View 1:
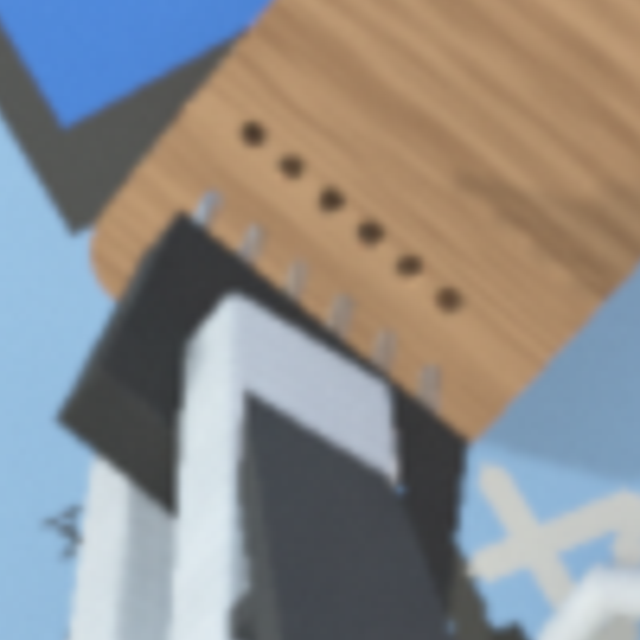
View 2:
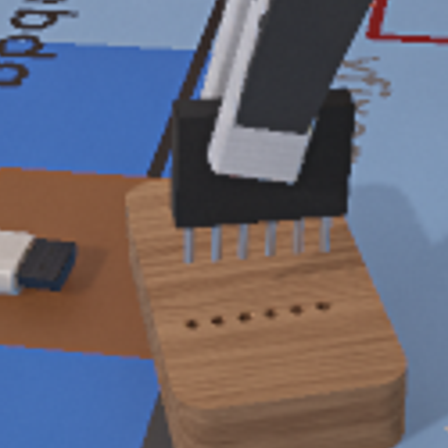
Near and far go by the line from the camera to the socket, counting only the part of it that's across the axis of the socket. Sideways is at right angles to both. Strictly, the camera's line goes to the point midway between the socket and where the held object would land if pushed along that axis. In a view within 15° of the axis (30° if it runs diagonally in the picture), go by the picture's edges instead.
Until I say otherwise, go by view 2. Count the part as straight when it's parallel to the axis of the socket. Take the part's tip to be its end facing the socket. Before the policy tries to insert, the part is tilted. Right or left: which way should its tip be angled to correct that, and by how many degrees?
Right, 3.4 degrees
